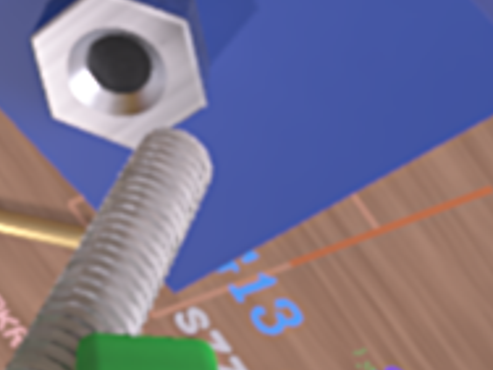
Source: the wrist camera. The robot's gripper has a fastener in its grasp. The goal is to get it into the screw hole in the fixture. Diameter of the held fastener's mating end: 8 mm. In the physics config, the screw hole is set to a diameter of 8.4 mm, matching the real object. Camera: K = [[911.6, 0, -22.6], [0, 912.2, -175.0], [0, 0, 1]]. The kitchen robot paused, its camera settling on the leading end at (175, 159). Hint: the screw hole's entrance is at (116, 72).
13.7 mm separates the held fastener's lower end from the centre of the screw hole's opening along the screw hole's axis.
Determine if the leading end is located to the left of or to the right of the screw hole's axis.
Right
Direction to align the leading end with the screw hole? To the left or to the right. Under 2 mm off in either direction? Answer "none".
Left
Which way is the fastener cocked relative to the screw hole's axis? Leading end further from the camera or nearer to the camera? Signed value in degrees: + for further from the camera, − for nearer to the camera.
-2
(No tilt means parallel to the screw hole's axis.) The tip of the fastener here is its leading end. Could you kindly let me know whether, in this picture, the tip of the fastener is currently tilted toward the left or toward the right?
The tip is tilted toward the right.
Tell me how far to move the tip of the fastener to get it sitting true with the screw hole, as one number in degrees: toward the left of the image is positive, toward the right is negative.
12°
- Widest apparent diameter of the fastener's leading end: 78 px
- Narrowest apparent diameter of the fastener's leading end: 57 px
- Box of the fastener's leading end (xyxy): [140, 126, 211, 191]
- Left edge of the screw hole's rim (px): (82, 63)
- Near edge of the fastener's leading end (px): (181, 129)
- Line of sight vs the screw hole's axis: 32°
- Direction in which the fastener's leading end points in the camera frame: [0.48, -0.26, 0.84]
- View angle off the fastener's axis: 39°
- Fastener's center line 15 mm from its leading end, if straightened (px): (160, 261)
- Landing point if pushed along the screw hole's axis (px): (185, 88)
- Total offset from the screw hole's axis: 8 mm
